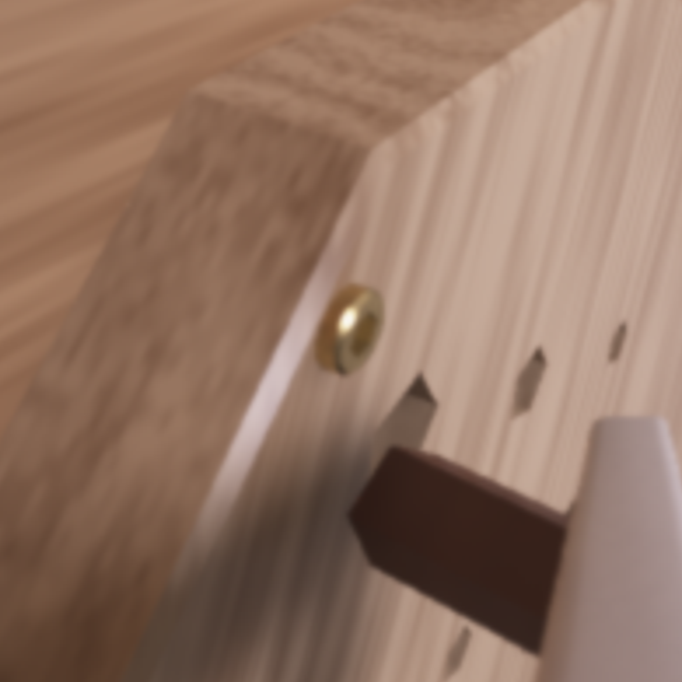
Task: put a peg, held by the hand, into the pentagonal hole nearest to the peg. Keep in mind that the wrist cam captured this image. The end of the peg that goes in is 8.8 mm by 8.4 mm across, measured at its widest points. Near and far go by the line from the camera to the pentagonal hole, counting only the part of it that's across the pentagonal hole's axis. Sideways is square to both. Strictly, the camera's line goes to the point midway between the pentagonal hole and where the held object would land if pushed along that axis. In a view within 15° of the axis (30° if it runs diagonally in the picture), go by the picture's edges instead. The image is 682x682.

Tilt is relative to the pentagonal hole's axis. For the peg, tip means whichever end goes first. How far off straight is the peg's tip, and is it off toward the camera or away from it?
16°, away from the camera
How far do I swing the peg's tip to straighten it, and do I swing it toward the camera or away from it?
16°, toward the camera
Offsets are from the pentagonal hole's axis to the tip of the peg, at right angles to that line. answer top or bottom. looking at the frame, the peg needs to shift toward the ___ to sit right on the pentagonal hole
top
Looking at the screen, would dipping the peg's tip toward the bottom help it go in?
Yes
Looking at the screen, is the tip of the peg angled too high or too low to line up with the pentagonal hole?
Too high
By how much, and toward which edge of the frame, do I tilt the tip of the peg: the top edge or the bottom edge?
3° toward the bottom edge
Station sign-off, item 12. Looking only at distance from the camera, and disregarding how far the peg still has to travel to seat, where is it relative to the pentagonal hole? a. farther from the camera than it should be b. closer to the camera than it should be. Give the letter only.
b
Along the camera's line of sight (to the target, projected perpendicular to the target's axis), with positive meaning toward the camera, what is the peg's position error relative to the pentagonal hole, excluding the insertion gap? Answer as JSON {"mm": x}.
{"mm": 4.1}
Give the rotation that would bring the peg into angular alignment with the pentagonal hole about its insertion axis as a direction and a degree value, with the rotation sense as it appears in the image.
clockwise 22 deg
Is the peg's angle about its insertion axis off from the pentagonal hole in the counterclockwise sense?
Yes.
